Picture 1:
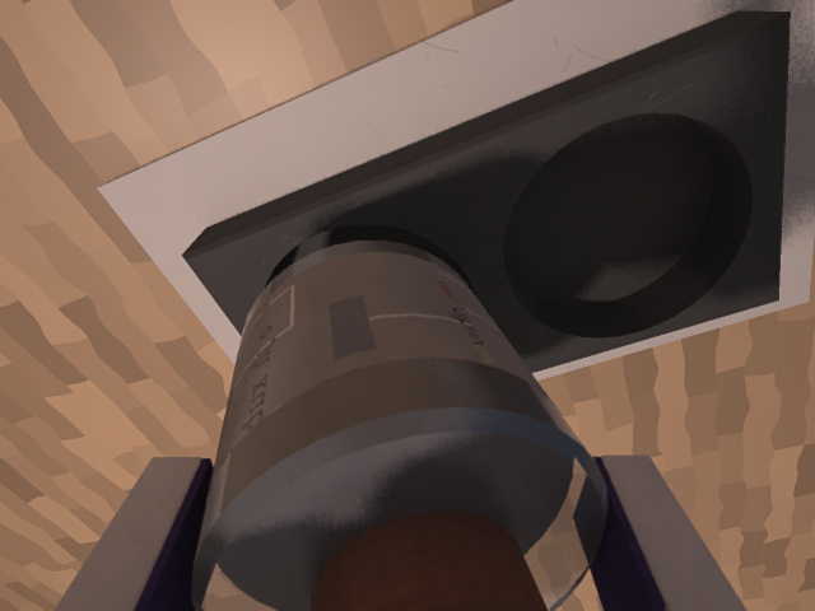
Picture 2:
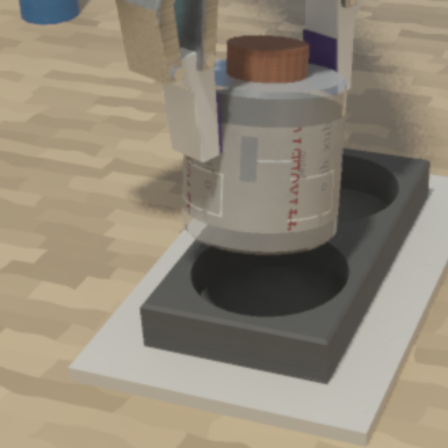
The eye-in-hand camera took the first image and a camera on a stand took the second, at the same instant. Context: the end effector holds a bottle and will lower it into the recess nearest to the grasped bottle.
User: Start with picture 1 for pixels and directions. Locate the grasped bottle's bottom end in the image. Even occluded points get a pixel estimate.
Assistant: (366, 350)
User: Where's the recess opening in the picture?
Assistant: (371, 326)
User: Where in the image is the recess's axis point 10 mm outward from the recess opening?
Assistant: (369, 346)
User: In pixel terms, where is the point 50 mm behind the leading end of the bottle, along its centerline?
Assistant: (403, 510)
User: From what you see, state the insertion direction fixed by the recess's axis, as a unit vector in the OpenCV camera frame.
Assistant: [-0.01, -0.54, 0.84]
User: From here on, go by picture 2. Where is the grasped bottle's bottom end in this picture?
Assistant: (259, 228)
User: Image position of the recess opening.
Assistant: (269, 271)
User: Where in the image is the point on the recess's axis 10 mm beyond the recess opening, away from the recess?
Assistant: (269, 250)
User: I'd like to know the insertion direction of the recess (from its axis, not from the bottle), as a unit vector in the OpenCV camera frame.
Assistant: [0.02, 0.81, 0.58]
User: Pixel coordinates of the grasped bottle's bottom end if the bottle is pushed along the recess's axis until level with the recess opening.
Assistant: (260, 266)
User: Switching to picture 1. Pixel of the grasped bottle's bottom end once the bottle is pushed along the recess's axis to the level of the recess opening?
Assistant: (370, 311)
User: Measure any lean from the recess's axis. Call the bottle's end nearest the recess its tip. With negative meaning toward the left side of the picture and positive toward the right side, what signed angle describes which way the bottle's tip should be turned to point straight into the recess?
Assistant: +10°
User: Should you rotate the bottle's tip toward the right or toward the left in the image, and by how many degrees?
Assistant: Toward the right, 10°
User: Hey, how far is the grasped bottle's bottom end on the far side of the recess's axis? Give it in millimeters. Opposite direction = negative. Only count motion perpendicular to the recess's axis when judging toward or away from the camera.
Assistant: -5
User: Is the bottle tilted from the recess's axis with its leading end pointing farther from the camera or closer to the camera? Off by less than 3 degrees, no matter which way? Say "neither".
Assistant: Farther
